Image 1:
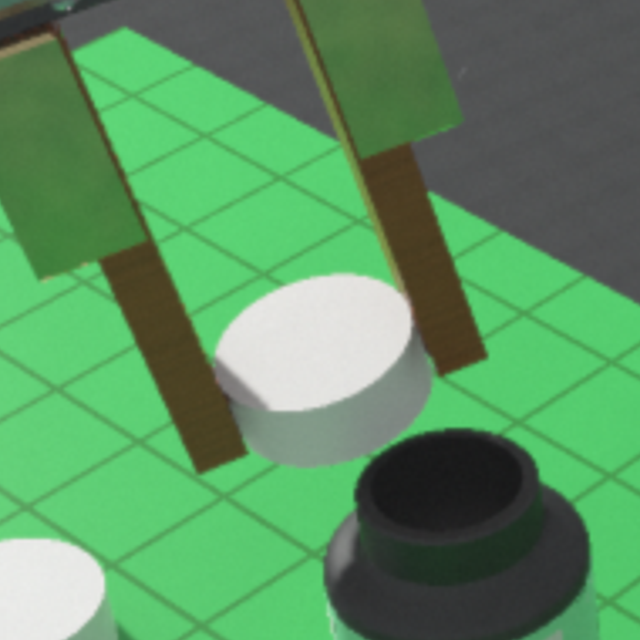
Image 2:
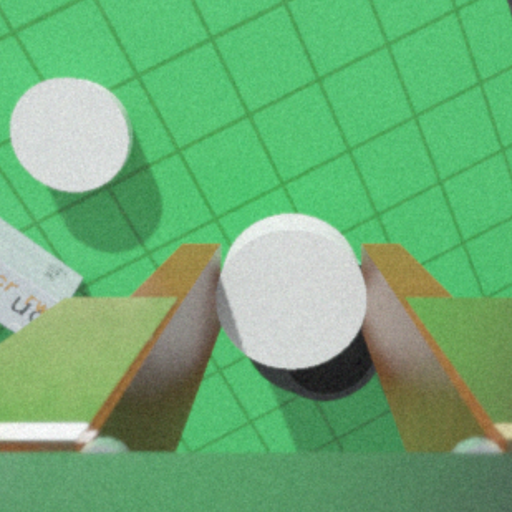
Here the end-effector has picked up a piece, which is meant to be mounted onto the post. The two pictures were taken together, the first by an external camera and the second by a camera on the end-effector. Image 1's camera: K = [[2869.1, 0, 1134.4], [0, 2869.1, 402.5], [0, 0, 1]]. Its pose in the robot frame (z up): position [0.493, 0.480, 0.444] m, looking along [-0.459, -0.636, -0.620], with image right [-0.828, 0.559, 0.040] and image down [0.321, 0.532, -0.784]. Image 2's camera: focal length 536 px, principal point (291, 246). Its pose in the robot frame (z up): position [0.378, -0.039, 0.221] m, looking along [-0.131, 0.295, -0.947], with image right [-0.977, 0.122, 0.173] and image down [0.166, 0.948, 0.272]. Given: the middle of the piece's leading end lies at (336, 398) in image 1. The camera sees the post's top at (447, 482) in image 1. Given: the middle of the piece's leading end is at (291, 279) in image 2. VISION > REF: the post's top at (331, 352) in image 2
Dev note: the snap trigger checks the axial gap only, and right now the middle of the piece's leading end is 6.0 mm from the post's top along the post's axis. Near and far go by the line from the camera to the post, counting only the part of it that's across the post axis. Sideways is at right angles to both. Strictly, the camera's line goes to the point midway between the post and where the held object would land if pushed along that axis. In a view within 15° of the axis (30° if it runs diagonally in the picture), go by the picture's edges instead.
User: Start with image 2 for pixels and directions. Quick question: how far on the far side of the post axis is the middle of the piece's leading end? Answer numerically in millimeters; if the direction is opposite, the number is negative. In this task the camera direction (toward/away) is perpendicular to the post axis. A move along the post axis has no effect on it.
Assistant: -31.1
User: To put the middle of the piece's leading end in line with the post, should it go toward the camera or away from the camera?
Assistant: away
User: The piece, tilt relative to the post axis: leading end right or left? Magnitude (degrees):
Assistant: right, 9.7 deg
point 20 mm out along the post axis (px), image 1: (436, 404)
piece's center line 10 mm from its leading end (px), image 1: (322, 363)
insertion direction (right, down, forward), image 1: [-0.04, 0.78, 0.62]
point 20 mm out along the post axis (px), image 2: (348, 384)
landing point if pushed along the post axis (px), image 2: (287, 273)
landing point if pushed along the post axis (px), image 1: (340, 421)
